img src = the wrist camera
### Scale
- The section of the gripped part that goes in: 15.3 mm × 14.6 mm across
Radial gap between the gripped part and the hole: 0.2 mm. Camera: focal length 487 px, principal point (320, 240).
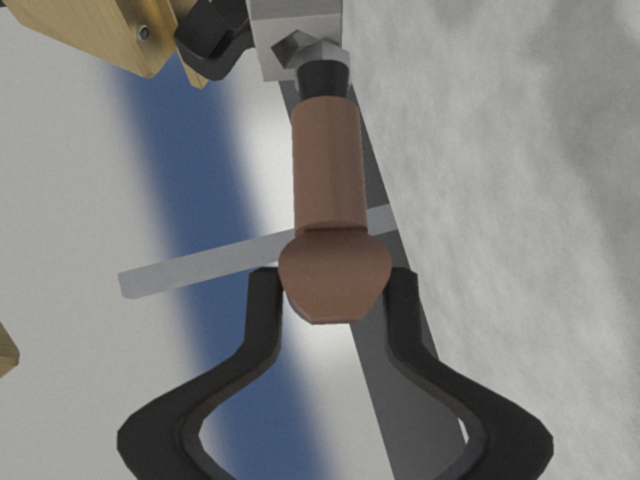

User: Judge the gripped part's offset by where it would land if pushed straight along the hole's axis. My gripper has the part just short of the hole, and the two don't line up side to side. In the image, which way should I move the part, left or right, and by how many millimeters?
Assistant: Left, 6.1 mm
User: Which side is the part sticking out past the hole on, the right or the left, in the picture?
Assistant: right
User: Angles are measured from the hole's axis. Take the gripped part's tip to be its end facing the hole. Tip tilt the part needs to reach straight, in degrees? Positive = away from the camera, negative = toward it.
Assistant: +3°
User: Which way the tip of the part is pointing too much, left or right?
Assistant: It points too much to the right.
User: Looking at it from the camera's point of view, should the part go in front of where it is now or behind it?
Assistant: front
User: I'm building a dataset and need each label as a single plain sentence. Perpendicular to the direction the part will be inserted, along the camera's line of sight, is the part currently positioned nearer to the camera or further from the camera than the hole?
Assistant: It is positioned further from the camera.
